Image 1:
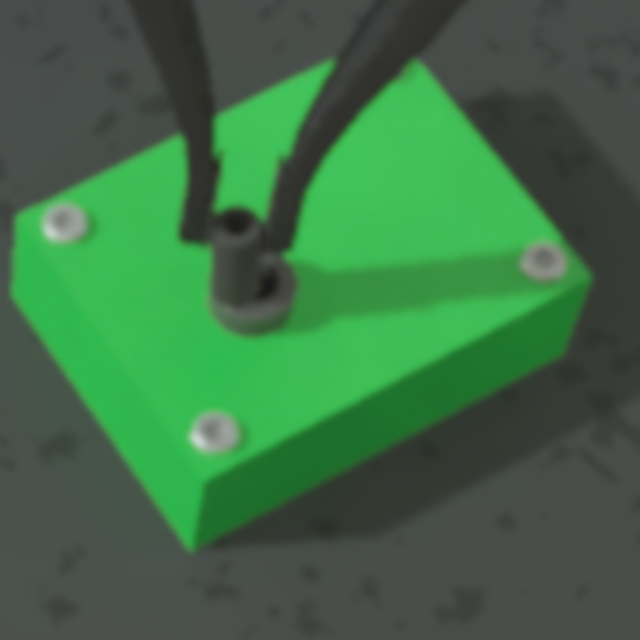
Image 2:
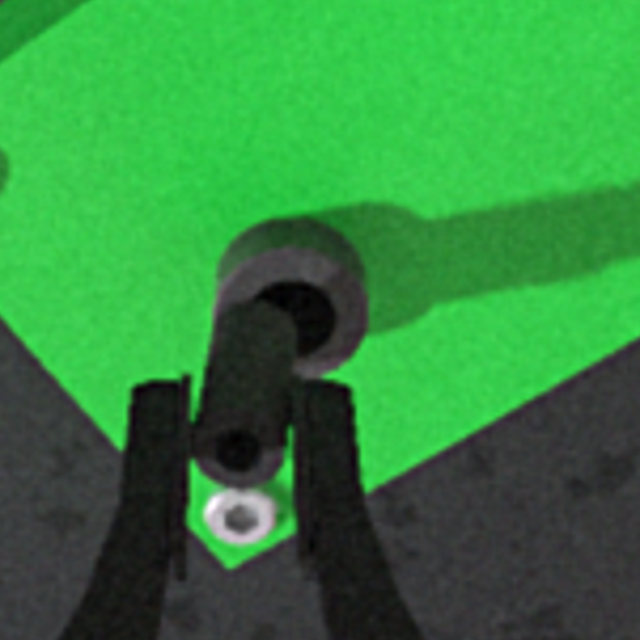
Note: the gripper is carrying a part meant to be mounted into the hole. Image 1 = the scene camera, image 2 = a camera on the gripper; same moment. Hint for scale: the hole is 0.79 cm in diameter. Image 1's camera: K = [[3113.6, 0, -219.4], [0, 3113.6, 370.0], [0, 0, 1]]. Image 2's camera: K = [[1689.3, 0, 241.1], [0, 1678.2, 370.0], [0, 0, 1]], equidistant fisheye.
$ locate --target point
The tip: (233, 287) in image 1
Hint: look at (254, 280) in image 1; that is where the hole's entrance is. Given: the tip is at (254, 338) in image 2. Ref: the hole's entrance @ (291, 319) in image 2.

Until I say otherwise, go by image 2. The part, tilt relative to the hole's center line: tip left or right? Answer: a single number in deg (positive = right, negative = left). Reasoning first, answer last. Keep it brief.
Tip at (254, 338)
10 mm back along its center line: (245, 398)
If it were straight, that would be at (253, 398)
The difference has a component of 7.8 px left
At about 12.21 px/mm, that's 7.8 / 12.21 = 0.6 mm
Its tail end leans asin(0.6 / 10) = 3° that way, so its tip points right
Answer: +3

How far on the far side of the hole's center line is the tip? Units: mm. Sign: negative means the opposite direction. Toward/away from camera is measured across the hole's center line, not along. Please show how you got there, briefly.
Image 2: tip at (254, 338), hole at (291, 319)
Image 1: tip at (233, 287), hole at (254, 280)
Let g be the gap along the axis, d the offset away from image 2's camera, and s the offset to the right in image 2
s ≈ -3.2 mm
In image 2 it looks 1.6 mm out along the axis: 0.49 g + 0.87 d + 0.02 s = 1.6
In image 1 it looks -1.6 mm out along the axis: 0.52 g - 0.84 d + 0.11 s = -1.6
Solving: g = 0.4 mm, d = 1.7 mm
Answer: +1.7
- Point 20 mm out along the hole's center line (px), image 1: (267, 211)
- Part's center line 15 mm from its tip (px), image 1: (236, 235)
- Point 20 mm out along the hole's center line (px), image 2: (294, 445)
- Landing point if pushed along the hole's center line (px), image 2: (254, 336)
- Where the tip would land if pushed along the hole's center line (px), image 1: (233, 288)

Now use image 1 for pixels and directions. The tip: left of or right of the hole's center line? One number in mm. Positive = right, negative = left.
-3.0
